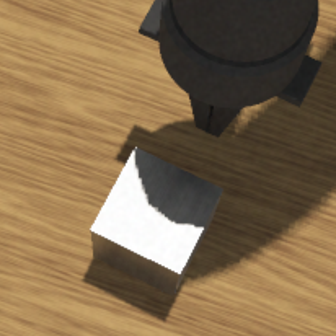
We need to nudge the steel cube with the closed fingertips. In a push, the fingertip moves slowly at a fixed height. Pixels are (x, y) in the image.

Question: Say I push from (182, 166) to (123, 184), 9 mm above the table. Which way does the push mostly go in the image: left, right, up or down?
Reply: left

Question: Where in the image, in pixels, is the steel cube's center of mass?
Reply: (155, 224)

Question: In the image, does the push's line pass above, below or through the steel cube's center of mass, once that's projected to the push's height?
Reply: Above it

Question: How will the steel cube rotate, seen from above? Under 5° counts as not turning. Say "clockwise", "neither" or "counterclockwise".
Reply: counterclockwise
